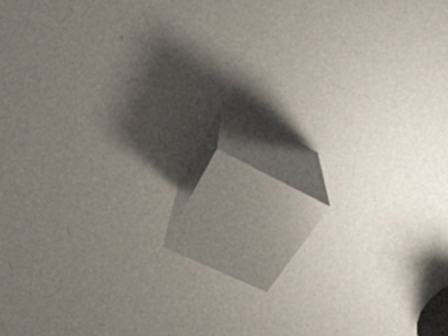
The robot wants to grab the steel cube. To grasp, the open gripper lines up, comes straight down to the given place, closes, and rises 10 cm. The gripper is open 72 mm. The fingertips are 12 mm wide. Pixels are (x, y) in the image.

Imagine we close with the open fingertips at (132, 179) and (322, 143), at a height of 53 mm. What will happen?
The fingers miss it, and close on air.
